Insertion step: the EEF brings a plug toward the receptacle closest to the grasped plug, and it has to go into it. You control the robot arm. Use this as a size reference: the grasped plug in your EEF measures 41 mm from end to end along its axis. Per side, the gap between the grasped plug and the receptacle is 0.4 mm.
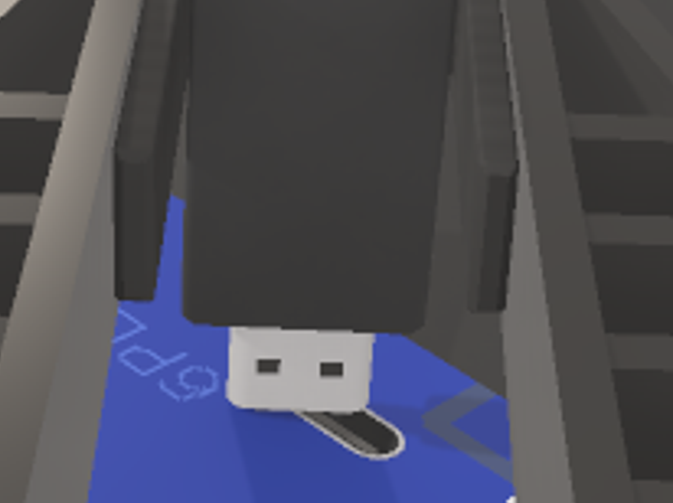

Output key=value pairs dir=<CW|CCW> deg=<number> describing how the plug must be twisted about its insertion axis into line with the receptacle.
dir=CW deg=41
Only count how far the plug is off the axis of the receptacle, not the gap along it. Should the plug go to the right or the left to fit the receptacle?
It should go to the right.
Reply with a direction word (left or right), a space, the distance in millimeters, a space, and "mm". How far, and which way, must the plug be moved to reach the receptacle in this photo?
right 2.3 mm
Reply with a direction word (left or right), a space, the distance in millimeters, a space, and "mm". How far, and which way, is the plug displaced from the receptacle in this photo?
left 2.3 mm
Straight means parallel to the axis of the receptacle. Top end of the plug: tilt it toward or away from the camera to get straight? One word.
away
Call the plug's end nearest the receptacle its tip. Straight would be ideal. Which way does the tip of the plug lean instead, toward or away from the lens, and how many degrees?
Away from the lens, 4°
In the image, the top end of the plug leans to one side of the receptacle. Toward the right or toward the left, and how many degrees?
Toward the left, 6°
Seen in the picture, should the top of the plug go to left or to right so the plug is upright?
right
